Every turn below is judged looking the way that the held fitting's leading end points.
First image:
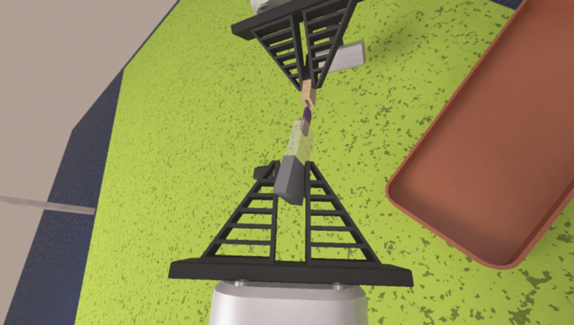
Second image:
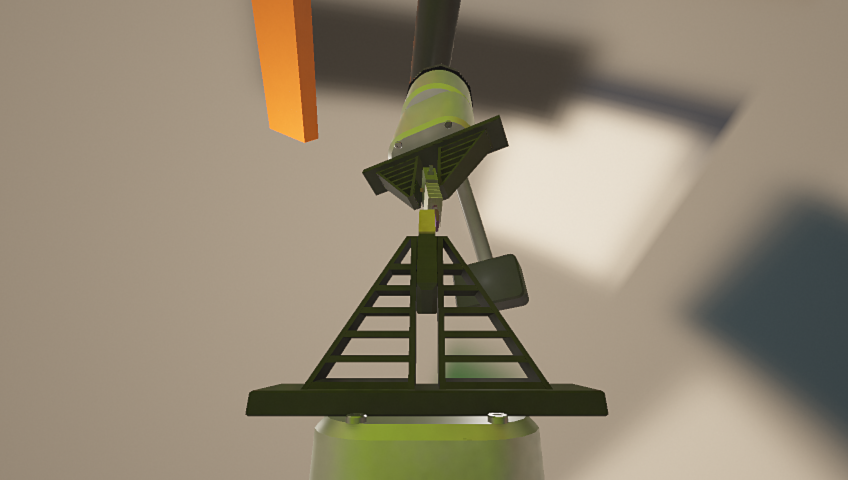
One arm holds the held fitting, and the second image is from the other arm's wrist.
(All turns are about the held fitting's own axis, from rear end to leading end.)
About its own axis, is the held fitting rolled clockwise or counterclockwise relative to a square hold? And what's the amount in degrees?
Counterclockwise, 27°
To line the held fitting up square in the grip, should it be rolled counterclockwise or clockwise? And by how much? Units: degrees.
Clockwise, 27°
